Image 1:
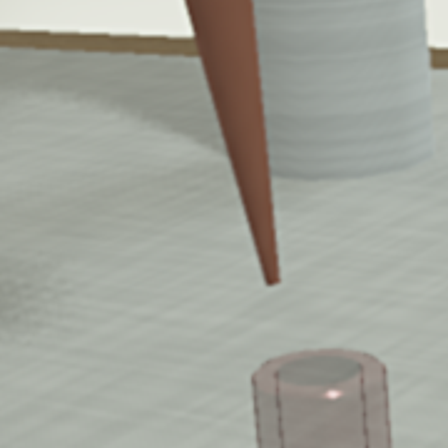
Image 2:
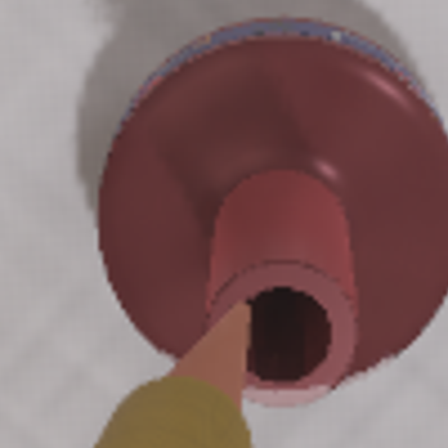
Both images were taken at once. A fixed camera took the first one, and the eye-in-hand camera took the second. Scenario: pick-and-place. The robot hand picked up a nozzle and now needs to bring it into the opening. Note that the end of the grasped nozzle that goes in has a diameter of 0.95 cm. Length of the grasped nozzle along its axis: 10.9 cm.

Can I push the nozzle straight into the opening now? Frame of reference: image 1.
No. Tilt the nozzle's rear end 6° to the right, pivoting on its tip. Shift the nozzle 4.6 mm to the right and 4.7 mm nearer to the camera. Then slide it straight in.
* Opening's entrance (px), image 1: (318, 370)
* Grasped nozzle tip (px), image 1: (273, 283)
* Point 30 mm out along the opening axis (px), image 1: (299, 124)
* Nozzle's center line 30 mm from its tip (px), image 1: (226, 41)
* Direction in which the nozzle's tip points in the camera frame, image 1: [0.19, 0.96, 0.21]
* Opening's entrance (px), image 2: (281, 335)
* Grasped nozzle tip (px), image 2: (241, 311)
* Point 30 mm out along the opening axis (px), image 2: (282, 424)
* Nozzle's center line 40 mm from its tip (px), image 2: (186, 430)
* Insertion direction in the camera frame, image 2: [0.07, -0.30, 0.95]
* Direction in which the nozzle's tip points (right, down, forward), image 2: [0.17, -0.28, 0.94]
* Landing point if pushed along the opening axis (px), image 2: (242, 286)
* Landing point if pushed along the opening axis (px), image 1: (279, 359)
